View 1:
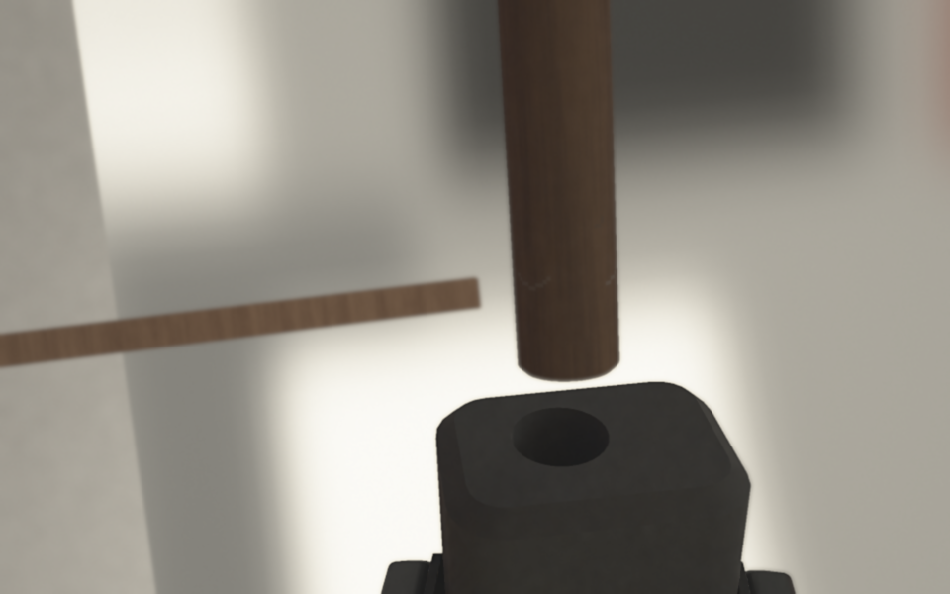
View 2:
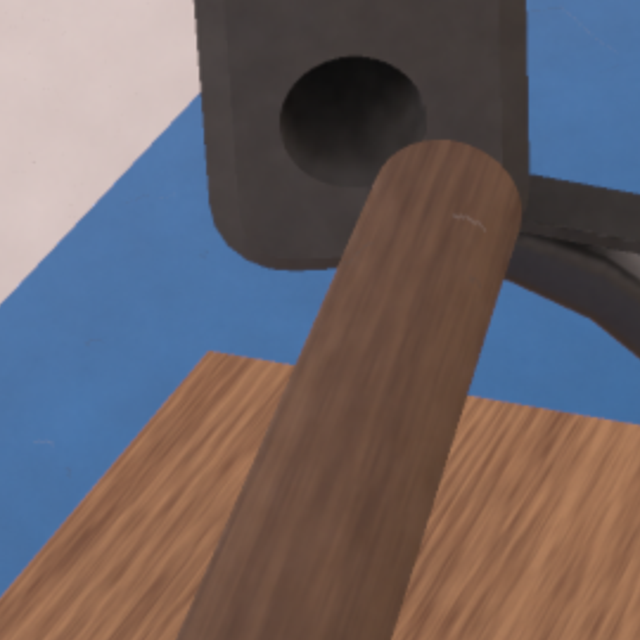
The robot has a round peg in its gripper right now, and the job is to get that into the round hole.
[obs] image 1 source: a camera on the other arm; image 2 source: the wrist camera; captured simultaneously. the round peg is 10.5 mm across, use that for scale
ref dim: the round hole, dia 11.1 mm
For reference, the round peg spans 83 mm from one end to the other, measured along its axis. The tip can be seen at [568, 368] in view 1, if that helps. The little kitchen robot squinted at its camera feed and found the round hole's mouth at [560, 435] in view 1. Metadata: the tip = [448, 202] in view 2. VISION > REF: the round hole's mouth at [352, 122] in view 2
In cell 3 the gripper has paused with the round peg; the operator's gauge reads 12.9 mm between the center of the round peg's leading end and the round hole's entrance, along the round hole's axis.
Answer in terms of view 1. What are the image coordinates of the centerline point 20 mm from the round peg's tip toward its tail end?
[560, 172]
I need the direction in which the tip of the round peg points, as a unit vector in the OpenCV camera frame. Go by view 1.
[0.06, 0.97, 0.24]
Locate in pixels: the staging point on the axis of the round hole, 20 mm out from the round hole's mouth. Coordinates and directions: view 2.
[371, 248]
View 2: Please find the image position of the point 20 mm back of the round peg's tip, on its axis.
[394, 346]
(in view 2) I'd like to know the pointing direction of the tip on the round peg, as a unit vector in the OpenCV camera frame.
[0.34, -0.40, 0.85]
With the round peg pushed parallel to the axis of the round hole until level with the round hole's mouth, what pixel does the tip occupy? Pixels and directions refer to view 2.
[430, 123]
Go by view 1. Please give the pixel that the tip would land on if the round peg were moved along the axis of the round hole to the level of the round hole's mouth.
[566, 468]
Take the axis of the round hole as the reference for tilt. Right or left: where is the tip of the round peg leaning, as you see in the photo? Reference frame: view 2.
right
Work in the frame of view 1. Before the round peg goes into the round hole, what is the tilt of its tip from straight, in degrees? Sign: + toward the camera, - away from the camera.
+15°
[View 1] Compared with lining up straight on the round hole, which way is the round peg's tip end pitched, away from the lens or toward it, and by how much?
Toward the lens, 15°
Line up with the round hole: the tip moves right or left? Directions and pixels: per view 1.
Left
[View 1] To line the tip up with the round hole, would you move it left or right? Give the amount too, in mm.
0.8 mm left
